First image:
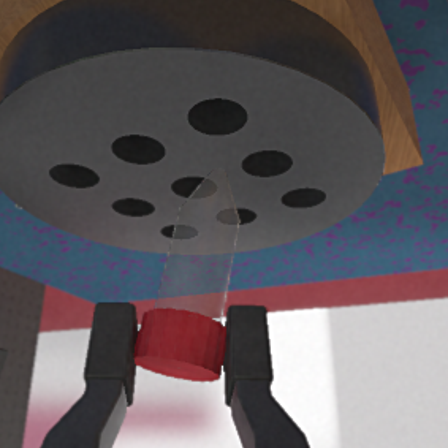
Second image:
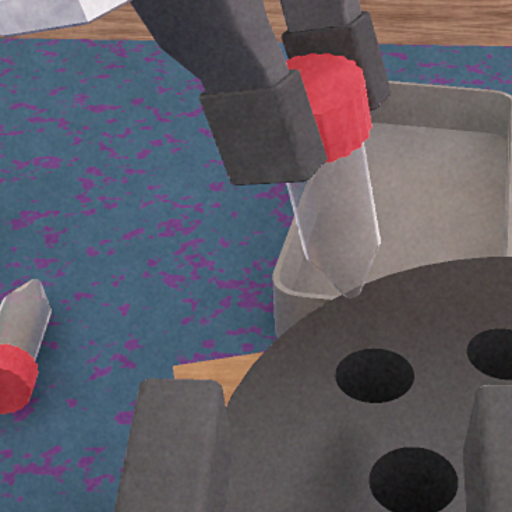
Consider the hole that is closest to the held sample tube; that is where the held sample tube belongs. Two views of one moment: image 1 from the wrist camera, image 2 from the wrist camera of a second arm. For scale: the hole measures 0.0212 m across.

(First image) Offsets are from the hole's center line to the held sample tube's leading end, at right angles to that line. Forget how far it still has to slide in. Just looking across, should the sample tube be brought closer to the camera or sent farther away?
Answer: farther away
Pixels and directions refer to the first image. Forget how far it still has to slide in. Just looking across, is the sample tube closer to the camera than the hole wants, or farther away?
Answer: closer
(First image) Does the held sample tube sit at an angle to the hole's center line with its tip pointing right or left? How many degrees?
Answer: right, 10 degrees
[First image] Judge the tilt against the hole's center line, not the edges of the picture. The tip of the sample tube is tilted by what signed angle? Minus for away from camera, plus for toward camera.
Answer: -6°
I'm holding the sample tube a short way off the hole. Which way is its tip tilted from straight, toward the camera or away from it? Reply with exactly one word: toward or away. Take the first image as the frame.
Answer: away
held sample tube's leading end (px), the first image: [218, 172]
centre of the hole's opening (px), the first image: [217, 118]
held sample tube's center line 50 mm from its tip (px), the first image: [186, 322]
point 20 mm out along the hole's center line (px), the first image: [217, 167]
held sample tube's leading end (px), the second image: [351, 291]
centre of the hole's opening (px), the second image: [374, 374]
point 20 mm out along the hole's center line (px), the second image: [376, 317]
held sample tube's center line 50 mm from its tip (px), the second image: [318, 132]
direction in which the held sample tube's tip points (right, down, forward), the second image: [0.10, 0.72, 0.69]
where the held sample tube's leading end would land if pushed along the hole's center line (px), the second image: [351, 367]
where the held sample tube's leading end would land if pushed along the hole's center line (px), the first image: [218, 105]
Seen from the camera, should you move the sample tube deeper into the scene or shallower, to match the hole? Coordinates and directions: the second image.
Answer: Shallower
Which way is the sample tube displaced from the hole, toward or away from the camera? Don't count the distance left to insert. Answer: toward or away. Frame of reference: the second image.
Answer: away
